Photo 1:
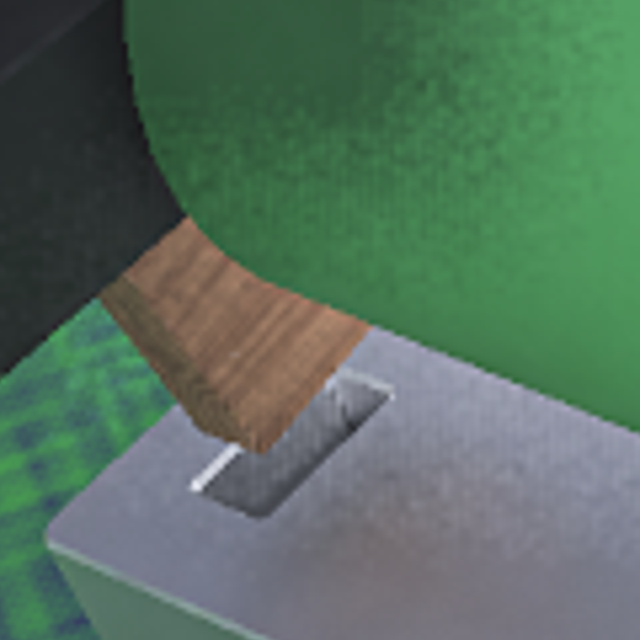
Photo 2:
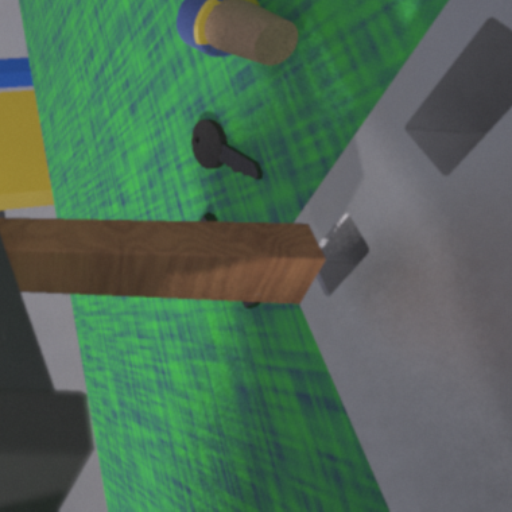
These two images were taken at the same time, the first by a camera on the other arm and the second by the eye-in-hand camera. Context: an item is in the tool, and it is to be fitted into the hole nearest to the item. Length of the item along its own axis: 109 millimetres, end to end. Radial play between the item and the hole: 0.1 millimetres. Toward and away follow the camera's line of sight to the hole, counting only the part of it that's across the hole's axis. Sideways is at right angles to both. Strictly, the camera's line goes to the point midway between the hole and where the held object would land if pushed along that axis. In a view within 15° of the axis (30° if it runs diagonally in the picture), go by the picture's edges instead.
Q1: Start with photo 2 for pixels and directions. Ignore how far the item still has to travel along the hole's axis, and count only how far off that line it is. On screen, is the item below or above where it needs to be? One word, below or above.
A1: below
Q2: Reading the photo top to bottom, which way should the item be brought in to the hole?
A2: Toward the top
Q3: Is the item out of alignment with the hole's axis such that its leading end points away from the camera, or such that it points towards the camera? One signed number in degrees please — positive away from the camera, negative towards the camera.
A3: -7
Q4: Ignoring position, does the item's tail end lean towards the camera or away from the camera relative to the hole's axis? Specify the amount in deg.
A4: away, 7°
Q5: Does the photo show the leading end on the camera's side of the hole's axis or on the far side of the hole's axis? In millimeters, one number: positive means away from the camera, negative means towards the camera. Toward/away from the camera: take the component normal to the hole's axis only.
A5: -3.4
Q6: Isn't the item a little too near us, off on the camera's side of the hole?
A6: Yes
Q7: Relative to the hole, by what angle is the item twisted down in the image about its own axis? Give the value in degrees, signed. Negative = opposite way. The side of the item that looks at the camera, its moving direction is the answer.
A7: 0
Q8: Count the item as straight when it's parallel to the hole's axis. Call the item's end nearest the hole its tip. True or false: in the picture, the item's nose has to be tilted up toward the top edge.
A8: False
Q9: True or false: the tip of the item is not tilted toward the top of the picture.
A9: False
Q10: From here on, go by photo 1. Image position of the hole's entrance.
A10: (292, 438)
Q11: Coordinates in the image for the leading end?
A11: (291, 371)
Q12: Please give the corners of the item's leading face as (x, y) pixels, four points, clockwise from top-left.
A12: (317, 290), (384, 312), (264, 456), (196, 430)
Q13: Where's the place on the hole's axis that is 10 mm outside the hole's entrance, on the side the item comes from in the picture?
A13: (257, 369)
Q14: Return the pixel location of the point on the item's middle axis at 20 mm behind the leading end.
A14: (197, 241)
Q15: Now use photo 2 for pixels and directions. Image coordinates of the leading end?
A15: (303, 264)
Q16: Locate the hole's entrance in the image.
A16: (336, 255)
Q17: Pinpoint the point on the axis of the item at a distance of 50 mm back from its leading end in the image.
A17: (99, 258)
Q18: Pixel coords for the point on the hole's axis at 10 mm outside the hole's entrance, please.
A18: (296, 251)
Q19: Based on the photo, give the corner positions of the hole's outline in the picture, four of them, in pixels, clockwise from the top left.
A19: (346, 213), (367, 249), (327, 295), (309, 259)
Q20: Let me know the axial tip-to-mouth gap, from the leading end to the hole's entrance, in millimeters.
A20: 10.4 mm
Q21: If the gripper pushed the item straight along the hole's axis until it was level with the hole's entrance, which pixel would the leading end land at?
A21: (346, 268)
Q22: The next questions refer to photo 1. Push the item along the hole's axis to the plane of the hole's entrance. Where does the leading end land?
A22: (327, 443)
